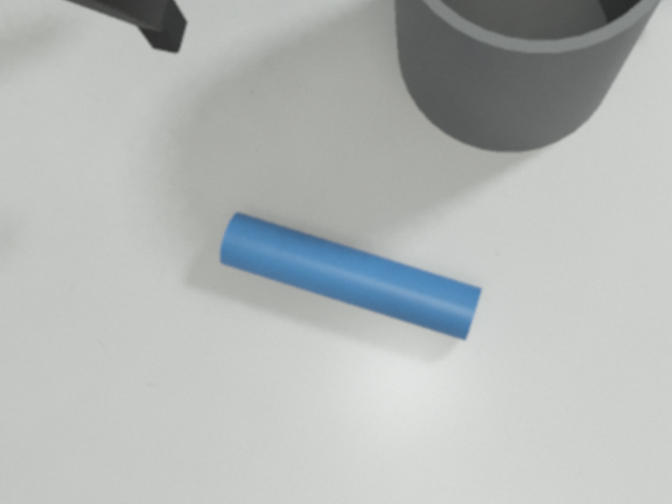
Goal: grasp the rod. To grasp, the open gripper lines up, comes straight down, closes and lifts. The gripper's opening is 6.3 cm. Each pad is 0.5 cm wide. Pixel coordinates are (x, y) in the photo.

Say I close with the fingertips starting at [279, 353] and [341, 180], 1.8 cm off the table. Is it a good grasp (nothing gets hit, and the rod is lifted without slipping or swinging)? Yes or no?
No
